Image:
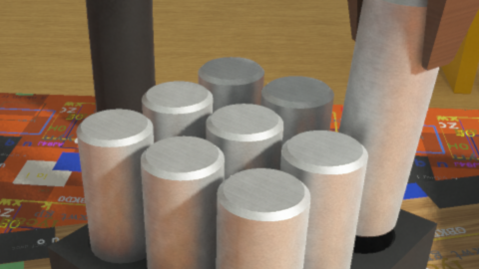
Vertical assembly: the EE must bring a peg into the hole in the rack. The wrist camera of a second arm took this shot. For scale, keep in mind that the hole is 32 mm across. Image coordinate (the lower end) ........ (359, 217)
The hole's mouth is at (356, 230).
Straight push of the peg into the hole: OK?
Not yet. Swing the peg's tail end 3° left and 2° farther from the camera, pivoting on its lower end. Then guide it straight in.
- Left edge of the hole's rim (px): (321, 225)
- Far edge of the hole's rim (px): (359, 211)
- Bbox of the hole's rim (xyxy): [321, 211, 393, 252]
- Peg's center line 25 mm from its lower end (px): (369, 171)
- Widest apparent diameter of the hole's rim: 73 px
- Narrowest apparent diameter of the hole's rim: 40 px
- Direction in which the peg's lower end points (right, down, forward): [0.01, 0.80, 0.61]
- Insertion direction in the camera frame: [0.04, 0.83, 0.56]
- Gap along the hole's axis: 7.6 mm
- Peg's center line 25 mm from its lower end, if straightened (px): (366, 170)
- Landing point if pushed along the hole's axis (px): (356, 230)
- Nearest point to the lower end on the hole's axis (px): (358, 217)
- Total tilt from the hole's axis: 4°
